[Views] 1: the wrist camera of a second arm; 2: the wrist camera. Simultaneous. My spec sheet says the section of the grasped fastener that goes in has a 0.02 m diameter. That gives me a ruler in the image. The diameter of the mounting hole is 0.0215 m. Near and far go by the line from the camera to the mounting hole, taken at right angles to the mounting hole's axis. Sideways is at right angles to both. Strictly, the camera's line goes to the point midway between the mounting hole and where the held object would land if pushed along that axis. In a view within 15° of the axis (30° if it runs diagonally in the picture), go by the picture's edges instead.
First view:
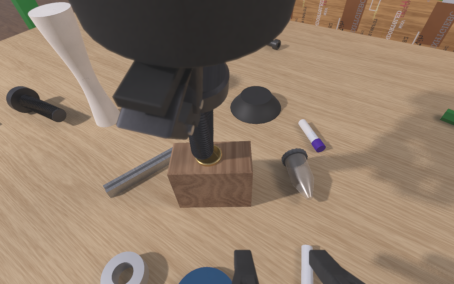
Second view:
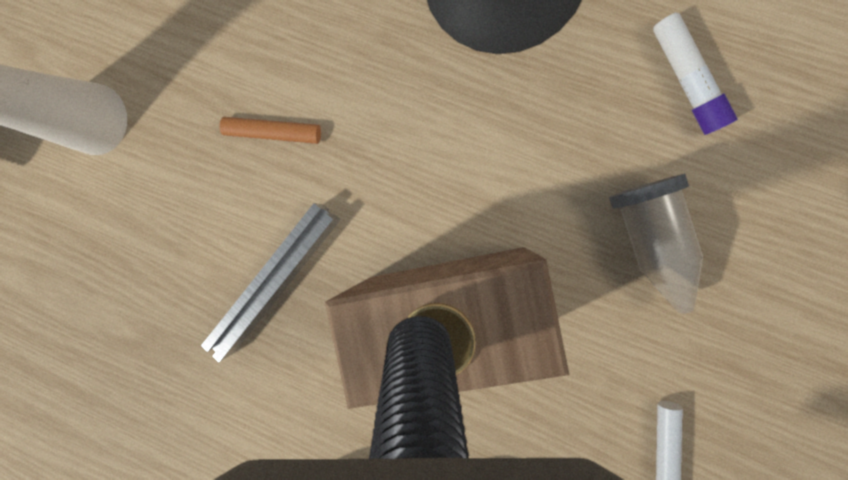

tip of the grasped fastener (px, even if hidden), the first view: [202, 150]
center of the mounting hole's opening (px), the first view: [208, 153]
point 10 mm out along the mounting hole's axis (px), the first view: [207, 146]
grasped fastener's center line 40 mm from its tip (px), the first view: [200, 124]
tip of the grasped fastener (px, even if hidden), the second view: [418, 343]
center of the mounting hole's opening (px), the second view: [436, 342]
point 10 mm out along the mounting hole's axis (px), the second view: [433, 352]
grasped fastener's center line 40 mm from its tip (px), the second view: [419, 437]
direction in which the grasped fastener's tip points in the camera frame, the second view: [-0.01, -0.25, 0.97]
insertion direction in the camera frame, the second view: [0.13, -0.05, 0.99]
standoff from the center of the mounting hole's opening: 3 mm
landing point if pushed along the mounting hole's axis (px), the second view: [420, 340]
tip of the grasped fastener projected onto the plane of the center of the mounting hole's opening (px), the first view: [202, 152]
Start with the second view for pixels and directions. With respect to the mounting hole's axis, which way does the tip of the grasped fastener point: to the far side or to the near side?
near side
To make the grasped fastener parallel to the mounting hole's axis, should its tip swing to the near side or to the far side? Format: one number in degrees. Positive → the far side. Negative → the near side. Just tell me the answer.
8
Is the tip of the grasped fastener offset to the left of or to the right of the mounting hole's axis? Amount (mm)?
left, 5 mm
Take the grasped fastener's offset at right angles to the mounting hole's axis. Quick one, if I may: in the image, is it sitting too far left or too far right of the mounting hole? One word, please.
left
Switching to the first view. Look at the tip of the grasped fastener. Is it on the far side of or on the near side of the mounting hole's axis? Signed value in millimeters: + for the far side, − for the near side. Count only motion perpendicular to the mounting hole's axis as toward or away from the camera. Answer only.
2
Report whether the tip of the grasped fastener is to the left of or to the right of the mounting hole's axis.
left
